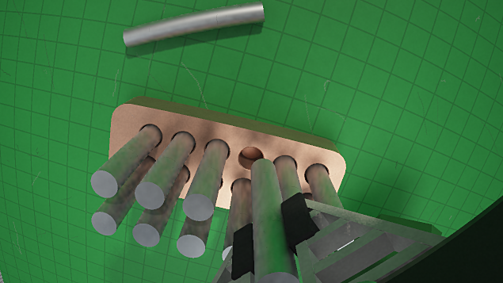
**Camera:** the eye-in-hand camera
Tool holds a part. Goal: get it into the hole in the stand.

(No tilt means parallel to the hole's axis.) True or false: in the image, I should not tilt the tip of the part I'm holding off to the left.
True
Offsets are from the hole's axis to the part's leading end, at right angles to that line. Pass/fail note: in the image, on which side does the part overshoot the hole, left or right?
Right
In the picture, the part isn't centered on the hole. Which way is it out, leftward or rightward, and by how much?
Rightward, 4.6 mm
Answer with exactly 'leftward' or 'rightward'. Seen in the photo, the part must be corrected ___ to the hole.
leftward
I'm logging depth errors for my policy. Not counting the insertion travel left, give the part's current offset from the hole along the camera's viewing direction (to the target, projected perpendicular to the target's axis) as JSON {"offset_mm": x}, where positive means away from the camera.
{"offset_mm": -2.7}
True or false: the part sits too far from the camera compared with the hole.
False
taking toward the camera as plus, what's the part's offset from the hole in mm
+2.7 mm
